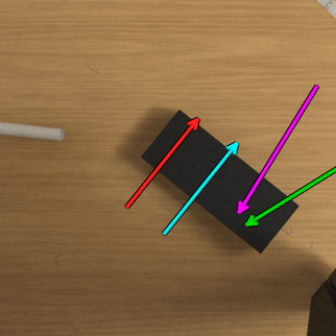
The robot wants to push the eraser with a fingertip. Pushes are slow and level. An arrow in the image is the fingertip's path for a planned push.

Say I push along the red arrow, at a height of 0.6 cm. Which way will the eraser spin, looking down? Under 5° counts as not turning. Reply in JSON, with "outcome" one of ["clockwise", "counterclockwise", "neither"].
{"outcome": "clockwise"}
